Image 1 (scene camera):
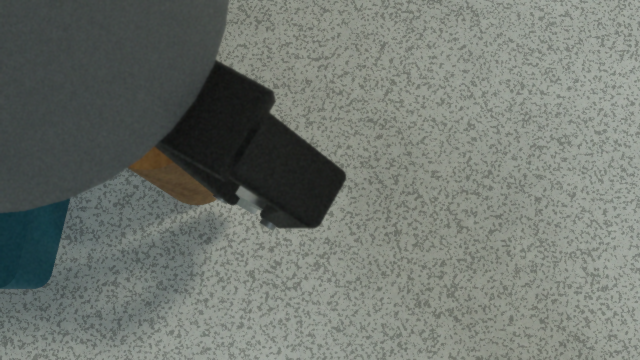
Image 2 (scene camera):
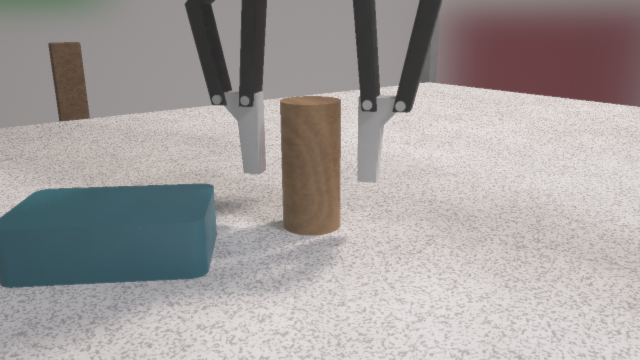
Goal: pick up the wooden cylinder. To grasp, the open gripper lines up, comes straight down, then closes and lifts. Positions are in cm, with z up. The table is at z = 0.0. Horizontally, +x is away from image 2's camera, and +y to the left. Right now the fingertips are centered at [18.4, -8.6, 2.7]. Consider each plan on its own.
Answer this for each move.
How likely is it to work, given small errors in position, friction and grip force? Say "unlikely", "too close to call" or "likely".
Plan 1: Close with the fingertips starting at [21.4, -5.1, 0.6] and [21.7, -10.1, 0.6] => unlikely
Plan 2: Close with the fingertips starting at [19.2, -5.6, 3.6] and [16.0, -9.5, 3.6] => too close to call
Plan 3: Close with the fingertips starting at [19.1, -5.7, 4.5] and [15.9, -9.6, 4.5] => unlikely
